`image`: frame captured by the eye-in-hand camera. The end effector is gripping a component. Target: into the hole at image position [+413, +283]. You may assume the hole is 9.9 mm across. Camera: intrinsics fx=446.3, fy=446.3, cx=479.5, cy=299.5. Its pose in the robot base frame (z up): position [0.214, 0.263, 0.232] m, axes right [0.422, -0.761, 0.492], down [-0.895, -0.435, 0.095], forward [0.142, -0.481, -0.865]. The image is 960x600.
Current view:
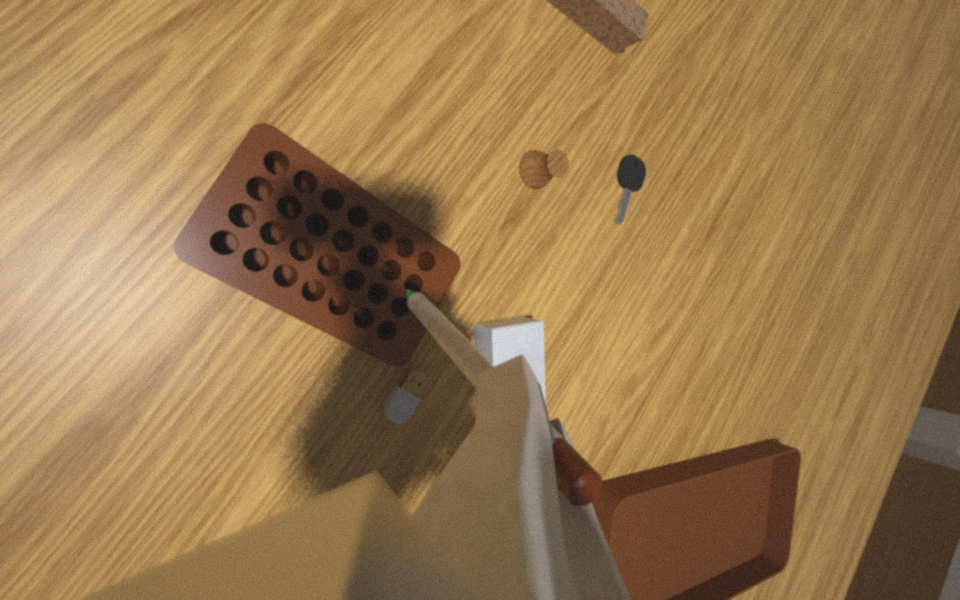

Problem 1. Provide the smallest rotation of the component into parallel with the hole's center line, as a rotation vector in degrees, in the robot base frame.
[-3, 14, 0]

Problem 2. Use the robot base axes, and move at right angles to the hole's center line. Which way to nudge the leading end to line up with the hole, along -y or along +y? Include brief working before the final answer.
Move toward the bottom of the picture ≈ -3.6 mm, along [-0.96, -0.28, 0.00]
Move to the far side ≈ 5.9 mm, along [0.28, -0.96, 0.00]
y: -3.6 × -0.28 + 5.9 × -0.96 = -4.7 mm
Answer: -y

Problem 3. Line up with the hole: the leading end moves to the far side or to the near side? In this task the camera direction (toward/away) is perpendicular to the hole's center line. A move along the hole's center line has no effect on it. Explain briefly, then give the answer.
Leading end at (406,290), hole at (413,283)
Gap along the axis ≈ 8.1 mm
Pushed straight in, it lands at (400,289)
Its miss has a component of 11.4 px to the near side
Scale that way ≈ 1.95 px/mm
Offset = 11.4 / 1.95 = 5.8 mm
Answer: far side

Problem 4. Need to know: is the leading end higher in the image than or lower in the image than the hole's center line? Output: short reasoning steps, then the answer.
Leading end at (406,290), hole at (413,283)
Gap along the axis ≈ 8.1 mm
Pushed straight in, it lands at (400,289)
Its miss has a component of 7.4 px toward the bottom of the picture
Scale that way ≈ 2.05 px/mm
Offset = 7.4 / 2.05 = 3.6 mm
Answer: lower

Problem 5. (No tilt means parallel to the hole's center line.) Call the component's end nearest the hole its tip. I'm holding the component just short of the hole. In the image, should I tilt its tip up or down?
Down

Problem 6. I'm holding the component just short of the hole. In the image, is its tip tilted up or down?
Up

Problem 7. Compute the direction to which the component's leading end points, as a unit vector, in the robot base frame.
[0.24, 0.05, -0.97]

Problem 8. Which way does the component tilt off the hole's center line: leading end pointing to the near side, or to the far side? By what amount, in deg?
far side, 1°

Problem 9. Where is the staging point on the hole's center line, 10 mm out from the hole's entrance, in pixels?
(421,285)

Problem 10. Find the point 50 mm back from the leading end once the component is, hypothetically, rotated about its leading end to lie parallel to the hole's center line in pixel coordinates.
(453,300)
